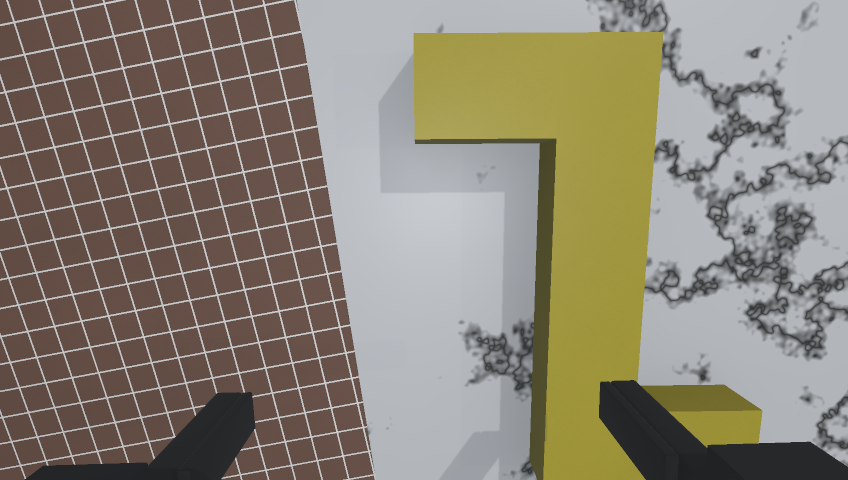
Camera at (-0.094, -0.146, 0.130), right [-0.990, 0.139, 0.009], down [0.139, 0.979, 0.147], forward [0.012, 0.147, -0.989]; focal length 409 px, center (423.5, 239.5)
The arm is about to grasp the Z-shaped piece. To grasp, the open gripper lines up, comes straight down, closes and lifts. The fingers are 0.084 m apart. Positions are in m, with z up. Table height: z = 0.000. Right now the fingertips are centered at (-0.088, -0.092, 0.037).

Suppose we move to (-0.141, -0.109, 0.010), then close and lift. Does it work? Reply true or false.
true

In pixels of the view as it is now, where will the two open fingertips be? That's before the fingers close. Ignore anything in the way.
(452, 284) and (730, 275)
